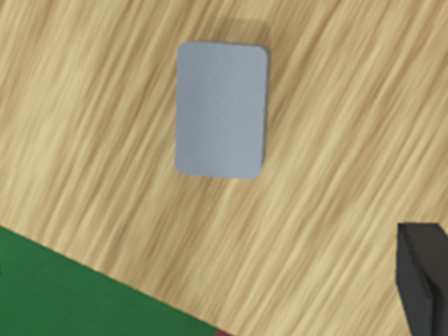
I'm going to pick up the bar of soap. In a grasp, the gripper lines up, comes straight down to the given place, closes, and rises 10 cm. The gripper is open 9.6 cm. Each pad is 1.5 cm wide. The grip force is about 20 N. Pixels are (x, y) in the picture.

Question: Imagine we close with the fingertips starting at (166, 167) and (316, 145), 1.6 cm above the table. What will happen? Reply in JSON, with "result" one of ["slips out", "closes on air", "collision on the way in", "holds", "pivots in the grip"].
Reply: {"result": "holds"}
